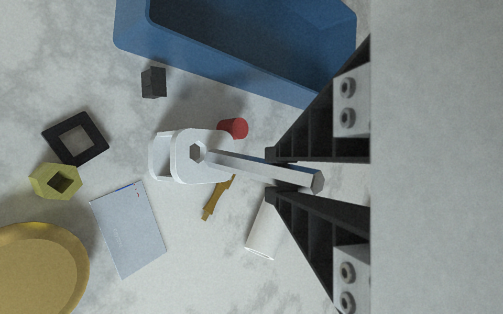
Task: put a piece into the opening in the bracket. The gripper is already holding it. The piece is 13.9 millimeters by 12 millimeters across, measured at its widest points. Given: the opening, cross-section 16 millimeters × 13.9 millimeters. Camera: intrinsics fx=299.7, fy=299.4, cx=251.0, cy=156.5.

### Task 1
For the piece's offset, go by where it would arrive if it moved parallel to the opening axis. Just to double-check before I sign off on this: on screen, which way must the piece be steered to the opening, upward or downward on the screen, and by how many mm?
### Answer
Upward, 4.1 mm
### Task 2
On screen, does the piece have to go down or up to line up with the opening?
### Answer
Up
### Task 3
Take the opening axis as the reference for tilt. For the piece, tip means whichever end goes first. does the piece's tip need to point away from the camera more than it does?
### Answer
yes
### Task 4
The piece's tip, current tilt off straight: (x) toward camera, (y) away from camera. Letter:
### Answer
x
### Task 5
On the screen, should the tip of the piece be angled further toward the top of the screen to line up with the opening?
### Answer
No
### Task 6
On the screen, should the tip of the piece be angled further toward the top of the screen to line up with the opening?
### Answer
No
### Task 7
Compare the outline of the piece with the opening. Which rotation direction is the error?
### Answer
Clockwise
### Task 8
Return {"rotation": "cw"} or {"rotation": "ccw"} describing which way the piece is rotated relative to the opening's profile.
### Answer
{"rotation": "cw"}
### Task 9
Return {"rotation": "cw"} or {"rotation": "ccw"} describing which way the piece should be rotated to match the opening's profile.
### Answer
{"rotation": "ccw"}
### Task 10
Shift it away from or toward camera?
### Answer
Toward
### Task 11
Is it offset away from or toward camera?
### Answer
Away
